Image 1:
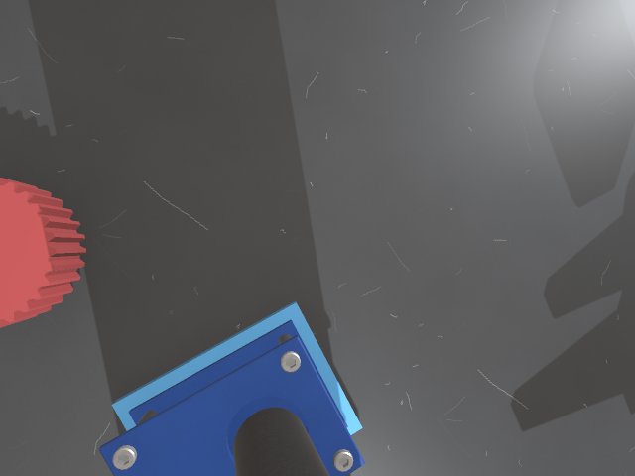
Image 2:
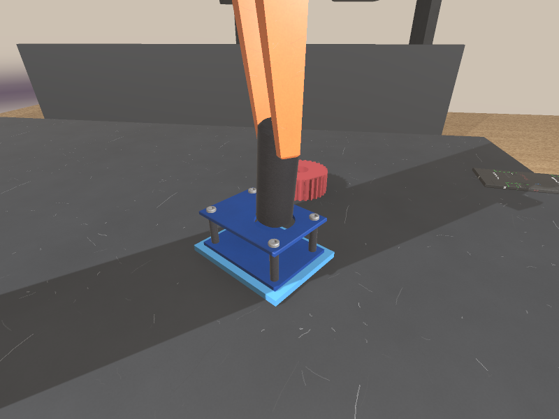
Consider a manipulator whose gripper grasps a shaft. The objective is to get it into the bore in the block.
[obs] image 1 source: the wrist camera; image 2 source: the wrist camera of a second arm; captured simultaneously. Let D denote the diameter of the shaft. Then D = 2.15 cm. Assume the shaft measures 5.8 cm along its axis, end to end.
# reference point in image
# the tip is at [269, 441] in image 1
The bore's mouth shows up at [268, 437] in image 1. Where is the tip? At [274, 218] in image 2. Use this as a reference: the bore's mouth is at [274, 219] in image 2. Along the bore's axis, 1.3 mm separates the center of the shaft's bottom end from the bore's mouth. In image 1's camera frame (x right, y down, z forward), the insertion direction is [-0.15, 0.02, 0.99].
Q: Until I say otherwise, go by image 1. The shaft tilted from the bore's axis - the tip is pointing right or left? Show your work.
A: Tip at [269, 441]
10 mm back along its center line: [275, 459]
If it were straight, that would be at [270, 460]
The difference has a component of 4.9 px right
At about 3.72 px/mm, that's 4.9 / 3.72 = 1.3 mm
Its tail end leans asin(1.3 / 10) = 7° that way, so its tip points left
Answer: Left

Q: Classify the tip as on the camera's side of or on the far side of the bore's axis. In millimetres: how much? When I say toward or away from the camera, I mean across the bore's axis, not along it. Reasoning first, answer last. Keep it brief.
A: Image 1: tip at [269, 441], bore at [268, 437]
Image 2: tip at [274, 218], bore at [274, 219]
Let g be the gap along the axis, d the offset away from image 1's camera, and s the offset to the right in image 1
s ≈ 0.4 mm
In image 1 it looks 1.1 mm out along the axis: 0.46 g + 0.89 d = 1.1
In image 2 it looks 0.8 mm out along the axis: 0.85 g - 0.19 d - 0.49 s = 0.8
Solving: g = 1.3 mm, d = 0.6 mm
Answer: Far side, 0.6 mm

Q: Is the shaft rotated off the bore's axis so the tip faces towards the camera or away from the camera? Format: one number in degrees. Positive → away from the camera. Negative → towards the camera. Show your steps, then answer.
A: If it were straight, the shaft would be seen about 28° from end-on
It's seen about 28° from end-on
Its tail end leans 28 - 28 = 0°
Answer: 0

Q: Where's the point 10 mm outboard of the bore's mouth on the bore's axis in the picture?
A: [268, 456]

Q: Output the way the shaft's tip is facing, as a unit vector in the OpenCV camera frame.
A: [-0.28, 0.04, 0.96]

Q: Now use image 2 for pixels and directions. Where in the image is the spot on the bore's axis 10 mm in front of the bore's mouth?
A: [274, 204]

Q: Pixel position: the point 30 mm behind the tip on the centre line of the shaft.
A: [276, 173]

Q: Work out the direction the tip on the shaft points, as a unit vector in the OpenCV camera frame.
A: [-0.06, 0.80, 0.60]

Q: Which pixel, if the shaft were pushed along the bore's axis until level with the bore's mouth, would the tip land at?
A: [274, 220]

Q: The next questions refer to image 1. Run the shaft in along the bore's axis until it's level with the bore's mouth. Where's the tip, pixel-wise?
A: [269, 438]
